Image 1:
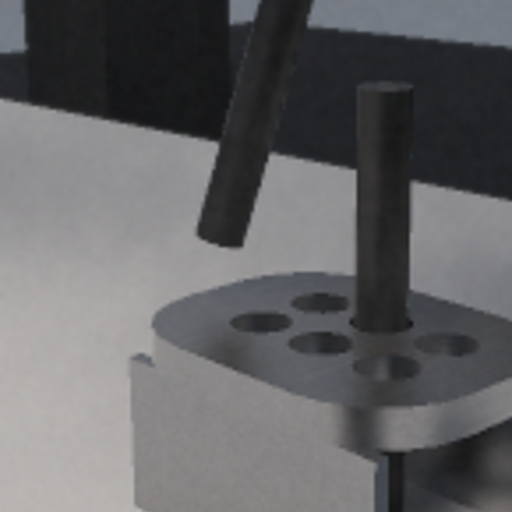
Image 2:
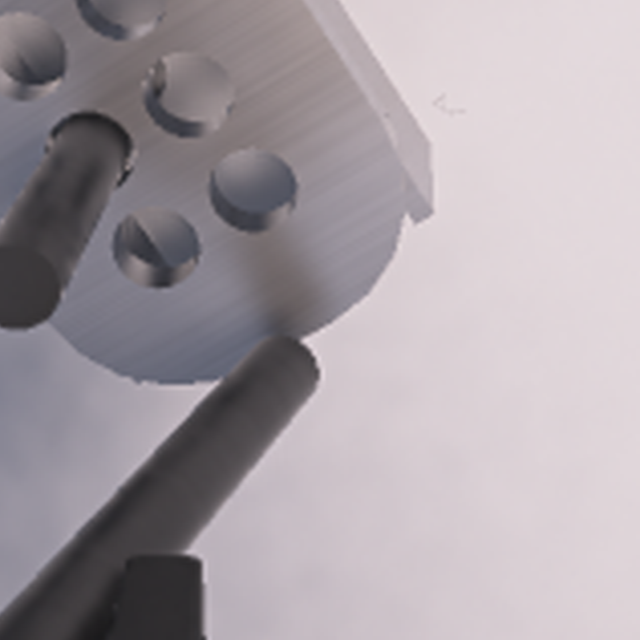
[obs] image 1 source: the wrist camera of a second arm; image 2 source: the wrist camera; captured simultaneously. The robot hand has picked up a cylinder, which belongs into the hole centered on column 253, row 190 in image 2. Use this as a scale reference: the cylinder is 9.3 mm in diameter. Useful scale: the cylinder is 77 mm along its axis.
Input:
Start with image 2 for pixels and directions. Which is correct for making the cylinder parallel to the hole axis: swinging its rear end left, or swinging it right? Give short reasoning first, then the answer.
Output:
Tip at [283, 370]
50 mm back along its center line: [101, 579]
If it were straight, that would be at [246, 612]
The difference has a component of 149.5 px left
At about 10.74 px/mm, that's 149.5 / 10.74 = 13.9 mm
Its rear end leans asin(13.9 / 50) = 16° that way, so its tip points right
Answer: right
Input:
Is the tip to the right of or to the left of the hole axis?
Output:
right
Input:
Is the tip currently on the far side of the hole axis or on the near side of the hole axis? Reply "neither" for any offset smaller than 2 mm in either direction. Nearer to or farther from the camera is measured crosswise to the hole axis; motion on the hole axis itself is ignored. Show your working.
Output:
Image 2: tip at [283, 370], hole at [253, 190]
Image 1: tip at [219, 239], hole at [261, 322]
Let g be the gap along the axis, d the offset away from image 2's camera, and s the offset to the right in image 2
s ≈ 8.0 mm
In image 2 it looks 20.4 mm out along the axis: 0.35 g + 0.93 d - 0.05 s = 20.4
In image 1 it looks 15.4 mm out along the axis: 0.94 g + 0.33 d = 15.4
Solving: g = 9.8 mm, d = 18.7 mm
Answer: far side
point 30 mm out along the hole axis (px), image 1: [260, 153]
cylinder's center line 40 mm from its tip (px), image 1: [278, 30]
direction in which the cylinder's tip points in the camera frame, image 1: [-0.27, 0.93, 0.27]
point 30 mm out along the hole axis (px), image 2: [228, 287]
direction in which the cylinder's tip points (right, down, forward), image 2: [0.27, -0.22, 0.94]
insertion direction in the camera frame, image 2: [0.00, -0.28, 0.96]
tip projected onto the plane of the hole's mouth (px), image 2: [288, 336]
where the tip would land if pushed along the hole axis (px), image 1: [220, 289]
